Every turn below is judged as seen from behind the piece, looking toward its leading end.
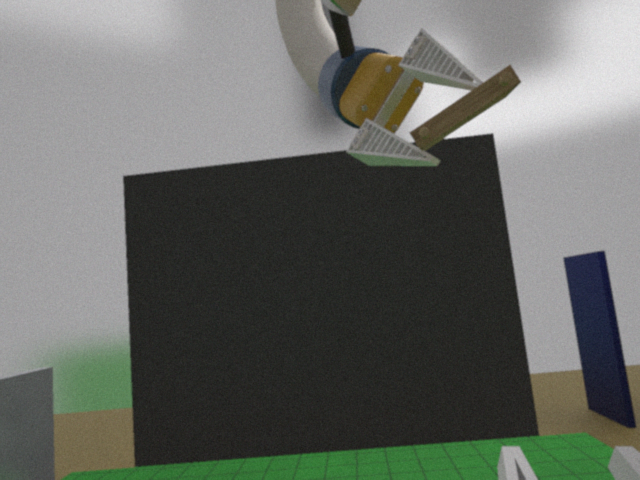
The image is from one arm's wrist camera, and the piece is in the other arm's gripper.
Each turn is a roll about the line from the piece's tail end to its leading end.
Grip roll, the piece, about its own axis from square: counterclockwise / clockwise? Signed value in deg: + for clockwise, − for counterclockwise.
-25
